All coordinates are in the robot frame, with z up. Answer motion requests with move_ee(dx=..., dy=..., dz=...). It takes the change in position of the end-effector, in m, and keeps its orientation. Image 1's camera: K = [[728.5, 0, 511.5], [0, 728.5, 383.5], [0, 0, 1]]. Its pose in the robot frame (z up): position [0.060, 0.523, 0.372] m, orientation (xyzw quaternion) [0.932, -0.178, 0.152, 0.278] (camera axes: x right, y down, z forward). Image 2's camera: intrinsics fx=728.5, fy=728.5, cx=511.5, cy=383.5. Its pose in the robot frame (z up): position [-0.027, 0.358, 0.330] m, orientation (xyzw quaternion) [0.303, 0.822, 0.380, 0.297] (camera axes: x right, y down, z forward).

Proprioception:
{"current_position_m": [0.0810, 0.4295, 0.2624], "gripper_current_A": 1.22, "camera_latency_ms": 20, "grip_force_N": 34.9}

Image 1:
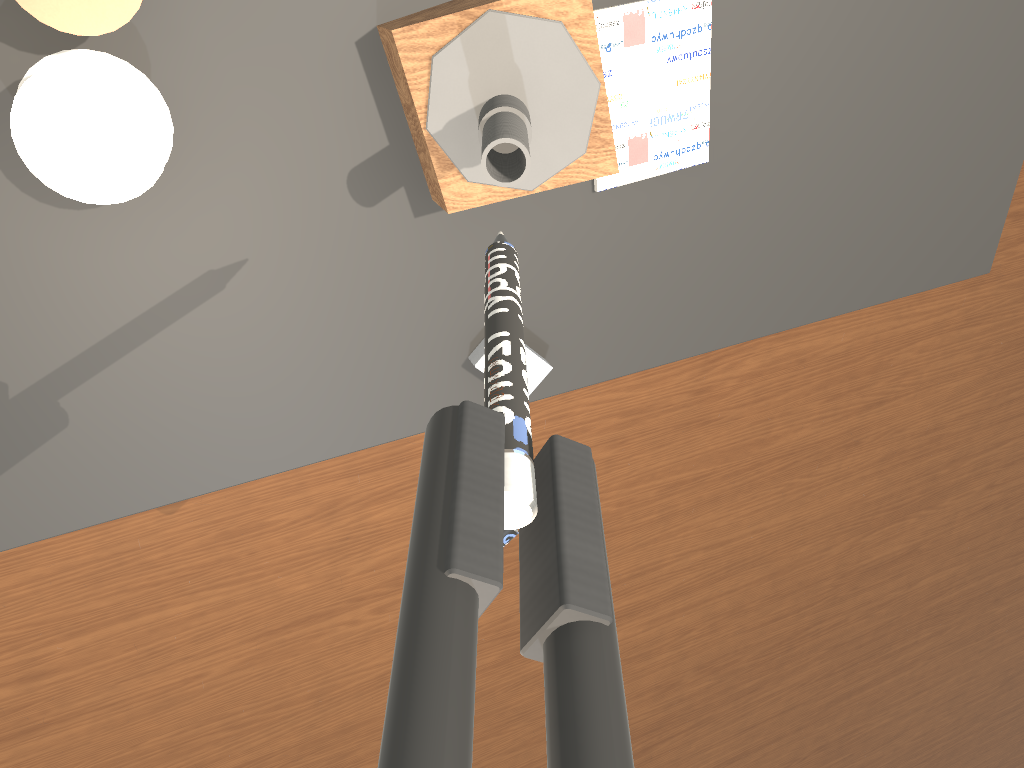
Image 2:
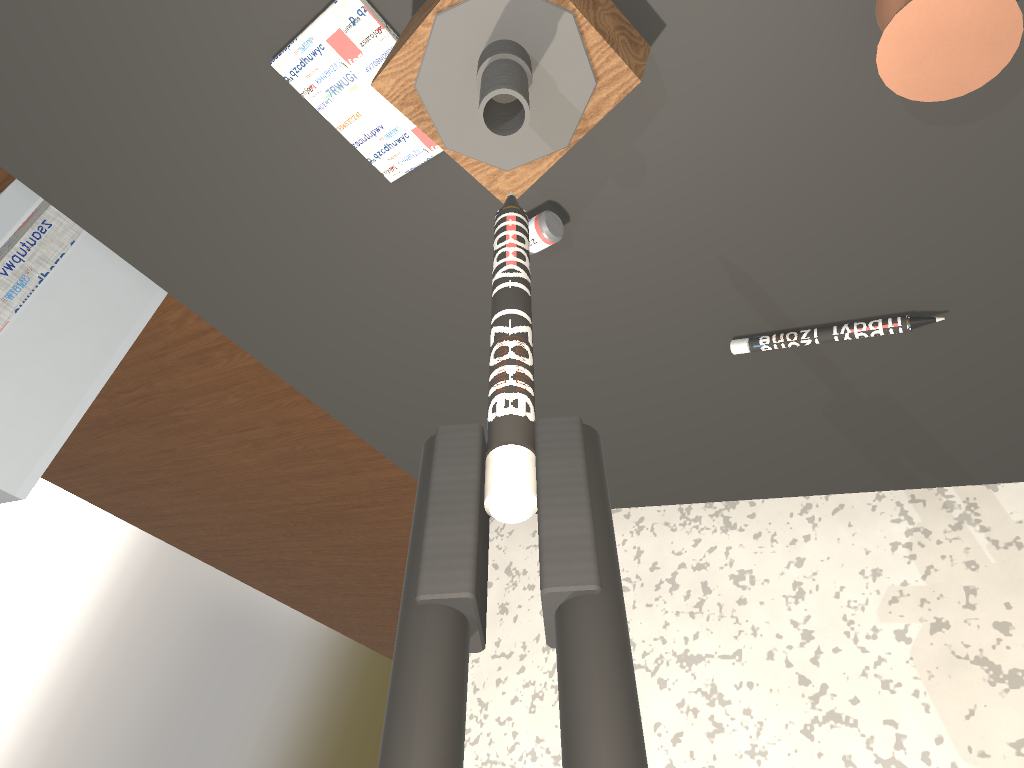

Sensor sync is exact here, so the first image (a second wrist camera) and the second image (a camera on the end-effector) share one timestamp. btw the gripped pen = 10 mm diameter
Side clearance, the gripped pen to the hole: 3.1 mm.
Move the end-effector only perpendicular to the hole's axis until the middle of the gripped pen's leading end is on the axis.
move_ee(dx=0.0021, dy=-0.0013, dz=0.0009)
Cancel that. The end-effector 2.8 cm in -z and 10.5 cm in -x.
move_ee(dx=-0.1050, dy=0.0000, dz=-0.0280)
